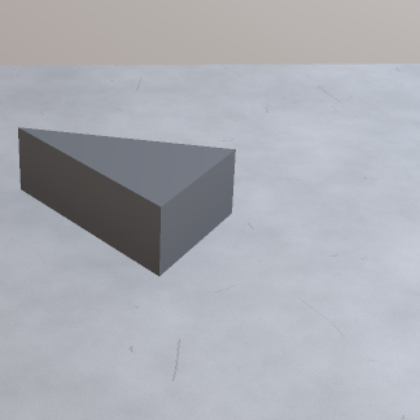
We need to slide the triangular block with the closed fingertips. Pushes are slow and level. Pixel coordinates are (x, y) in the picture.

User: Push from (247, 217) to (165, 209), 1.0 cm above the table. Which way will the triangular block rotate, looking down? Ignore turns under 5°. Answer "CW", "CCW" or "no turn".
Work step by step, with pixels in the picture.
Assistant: In the picture, it goes mostly left.
The center of mass is at (135, 192). Projected to the push's height, it's at (135, 206).
The push's line passes through the center of mass.
Pushing left, through the center of mass, slides it with almost no turn.
Answer: no turn
